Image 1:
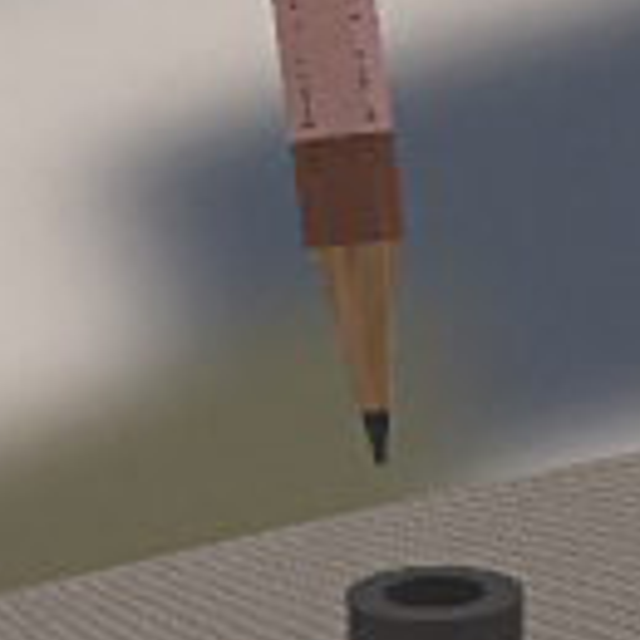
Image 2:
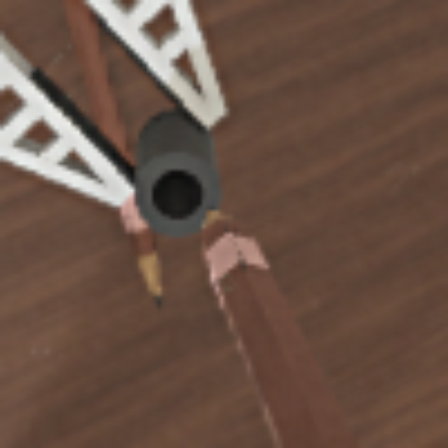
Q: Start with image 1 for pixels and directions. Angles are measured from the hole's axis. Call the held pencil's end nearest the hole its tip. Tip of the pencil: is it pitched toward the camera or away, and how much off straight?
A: Toward, 3°

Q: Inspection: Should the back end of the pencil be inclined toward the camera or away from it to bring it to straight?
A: The back end should be inclined 3° toward the camera.

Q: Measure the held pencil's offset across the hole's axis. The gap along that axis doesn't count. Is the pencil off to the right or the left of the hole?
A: It's off to the left.

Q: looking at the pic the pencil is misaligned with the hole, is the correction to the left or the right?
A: to the right

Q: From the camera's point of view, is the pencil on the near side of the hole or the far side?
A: The far side.

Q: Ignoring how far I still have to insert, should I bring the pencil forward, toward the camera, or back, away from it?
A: I should bring it forward.

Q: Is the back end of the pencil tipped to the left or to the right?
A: left
